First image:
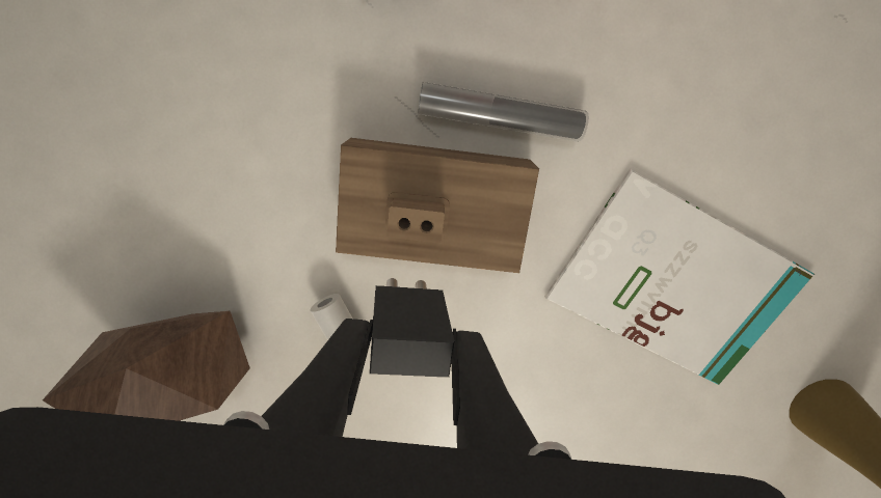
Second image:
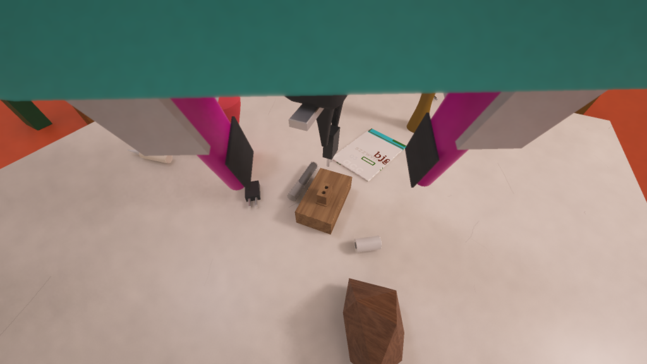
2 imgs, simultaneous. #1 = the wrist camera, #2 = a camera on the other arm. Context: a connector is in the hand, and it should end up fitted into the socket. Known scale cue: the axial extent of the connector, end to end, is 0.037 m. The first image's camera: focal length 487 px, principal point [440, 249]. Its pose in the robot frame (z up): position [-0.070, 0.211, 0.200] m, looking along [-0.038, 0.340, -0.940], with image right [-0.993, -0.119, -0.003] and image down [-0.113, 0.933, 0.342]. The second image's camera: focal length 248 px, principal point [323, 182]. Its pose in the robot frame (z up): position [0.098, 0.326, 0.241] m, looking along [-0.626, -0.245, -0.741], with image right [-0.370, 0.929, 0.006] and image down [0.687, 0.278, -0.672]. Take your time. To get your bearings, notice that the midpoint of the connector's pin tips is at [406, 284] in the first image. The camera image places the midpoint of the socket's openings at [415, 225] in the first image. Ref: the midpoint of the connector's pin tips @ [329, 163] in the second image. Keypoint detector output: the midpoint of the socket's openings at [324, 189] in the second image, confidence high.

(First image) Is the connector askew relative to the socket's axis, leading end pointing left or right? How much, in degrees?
left, 5.7°
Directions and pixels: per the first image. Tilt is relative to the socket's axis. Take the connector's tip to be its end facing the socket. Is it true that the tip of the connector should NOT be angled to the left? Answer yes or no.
yes
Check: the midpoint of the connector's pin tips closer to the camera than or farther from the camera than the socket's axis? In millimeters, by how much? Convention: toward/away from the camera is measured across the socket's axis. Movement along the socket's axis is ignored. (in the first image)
farther, 4.5 mm
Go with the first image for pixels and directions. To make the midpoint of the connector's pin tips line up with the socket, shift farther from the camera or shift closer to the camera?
closer
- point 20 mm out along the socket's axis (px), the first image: [412, 243]
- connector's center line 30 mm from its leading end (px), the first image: [410, 341]
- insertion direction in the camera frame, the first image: [0.00, -0.34, 0.94]
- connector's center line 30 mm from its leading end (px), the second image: [331, 136]
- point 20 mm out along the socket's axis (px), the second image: [324, 177]
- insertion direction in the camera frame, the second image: [-0.01, 0.67, 0.74]
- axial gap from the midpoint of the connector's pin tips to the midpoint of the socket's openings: 41.1 mm
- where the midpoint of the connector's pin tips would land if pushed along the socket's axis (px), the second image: [328, 190]
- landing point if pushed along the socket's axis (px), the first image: [414, 237]
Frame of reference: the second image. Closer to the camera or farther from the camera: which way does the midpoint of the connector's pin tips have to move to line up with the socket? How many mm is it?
farther, 1.5 mm
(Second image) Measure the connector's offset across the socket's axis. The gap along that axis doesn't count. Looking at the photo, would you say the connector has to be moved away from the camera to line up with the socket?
Yes
